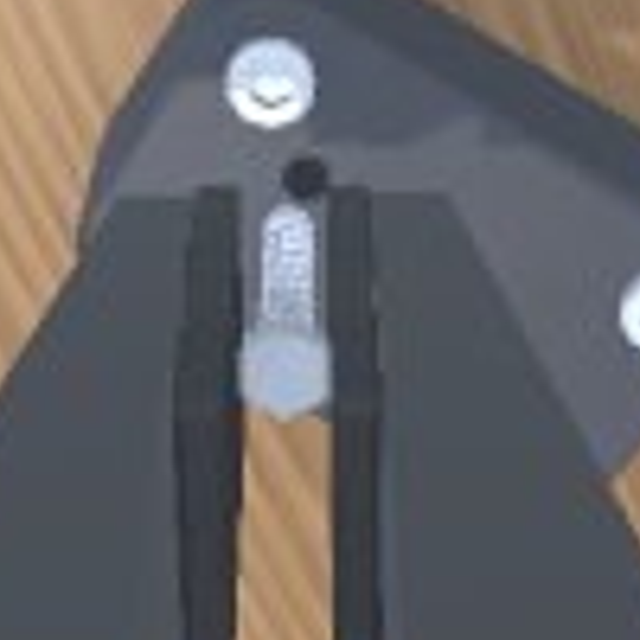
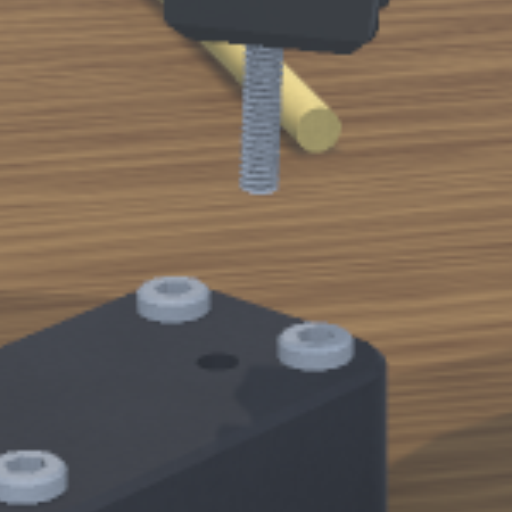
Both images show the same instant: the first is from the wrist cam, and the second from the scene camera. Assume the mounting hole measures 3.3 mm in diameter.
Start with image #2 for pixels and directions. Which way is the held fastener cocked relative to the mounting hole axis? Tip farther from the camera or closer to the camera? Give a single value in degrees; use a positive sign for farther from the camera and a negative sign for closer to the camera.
2
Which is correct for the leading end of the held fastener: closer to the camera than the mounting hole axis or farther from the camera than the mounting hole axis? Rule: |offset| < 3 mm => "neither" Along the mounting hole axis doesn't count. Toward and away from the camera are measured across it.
neither
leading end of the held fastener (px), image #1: (287, 229)
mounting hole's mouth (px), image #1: (306, 179)
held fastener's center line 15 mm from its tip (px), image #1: (285, 335)
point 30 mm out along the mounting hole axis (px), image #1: (289, 407)
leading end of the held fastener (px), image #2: (259, 187)
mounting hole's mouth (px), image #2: (217, 362)
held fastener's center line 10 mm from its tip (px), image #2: (263, 63)
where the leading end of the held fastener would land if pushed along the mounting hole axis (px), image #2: (261, 360)
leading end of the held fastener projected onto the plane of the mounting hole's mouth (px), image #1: (296, 133)
